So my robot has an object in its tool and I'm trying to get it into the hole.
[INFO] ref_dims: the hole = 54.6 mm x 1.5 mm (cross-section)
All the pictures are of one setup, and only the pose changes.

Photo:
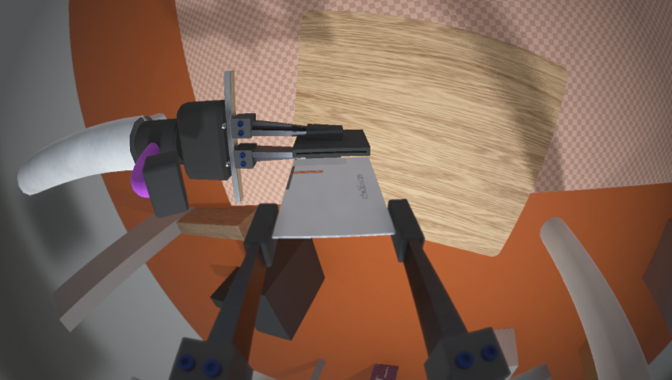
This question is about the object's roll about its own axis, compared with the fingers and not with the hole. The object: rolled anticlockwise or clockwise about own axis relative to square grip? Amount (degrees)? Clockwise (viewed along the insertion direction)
0.0°

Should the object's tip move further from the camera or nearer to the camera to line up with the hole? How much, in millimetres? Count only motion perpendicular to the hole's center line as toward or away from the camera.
0.0 mm

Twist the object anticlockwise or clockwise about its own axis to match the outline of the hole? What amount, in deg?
0.0°

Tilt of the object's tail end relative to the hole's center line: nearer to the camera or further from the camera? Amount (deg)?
0.0°

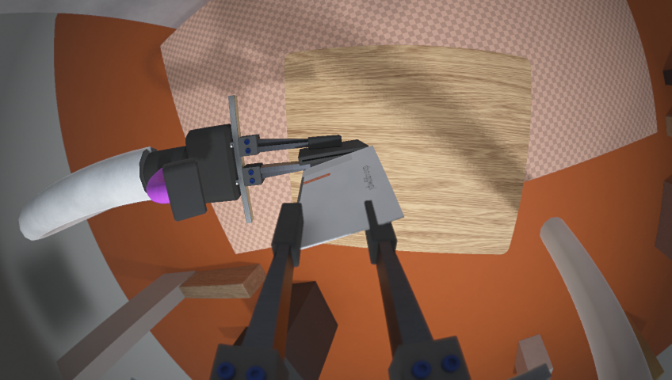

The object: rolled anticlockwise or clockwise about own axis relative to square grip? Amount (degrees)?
Anticlockwise, 19.6°

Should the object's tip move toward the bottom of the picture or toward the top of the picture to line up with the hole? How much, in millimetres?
Down, 2.9 mm

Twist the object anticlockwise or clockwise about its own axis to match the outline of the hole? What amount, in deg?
Clockwise, 12.9°

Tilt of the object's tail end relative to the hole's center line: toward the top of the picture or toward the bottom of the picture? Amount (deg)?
Down, 12.3°
